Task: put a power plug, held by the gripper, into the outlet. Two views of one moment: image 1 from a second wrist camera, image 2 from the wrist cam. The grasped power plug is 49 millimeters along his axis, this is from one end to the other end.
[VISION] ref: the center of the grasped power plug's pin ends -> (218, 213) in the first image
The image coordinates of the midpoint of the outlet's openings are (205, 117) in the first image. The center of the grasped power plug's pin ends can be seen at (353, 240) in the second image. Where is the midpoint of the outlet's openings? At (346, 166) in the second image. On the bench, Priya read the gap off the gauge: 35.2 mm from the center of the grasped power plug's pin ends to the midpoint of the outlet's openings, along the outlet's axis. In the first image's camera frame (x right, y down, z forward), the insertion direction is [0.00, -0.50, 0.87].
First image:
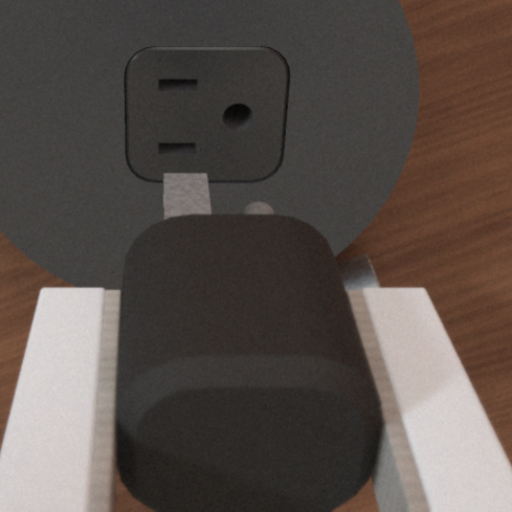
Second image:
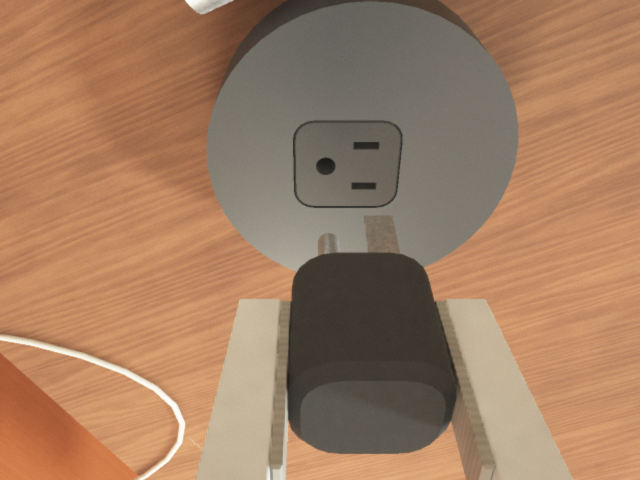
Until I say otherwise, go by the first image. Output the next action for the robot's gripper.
It's lined up and straight, so guide it straight in.
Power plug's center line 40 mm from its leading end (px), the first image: (241, 395)
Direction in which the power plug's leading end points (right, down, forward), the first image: [0.00, -0.50, 0.87]
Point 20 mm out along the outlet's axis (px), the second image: (350, 204)
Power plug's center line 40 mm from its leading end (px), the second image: (367, 374)
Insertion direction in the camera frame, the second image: [0.00, -0.60, 0.80]
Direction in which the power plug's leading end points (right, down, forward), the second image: [0.00, -0.60, 0.80]
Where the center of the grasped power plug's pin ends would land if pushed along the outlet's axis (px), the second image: (346, 166)
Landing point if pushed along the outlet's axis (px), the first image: (206, 117)
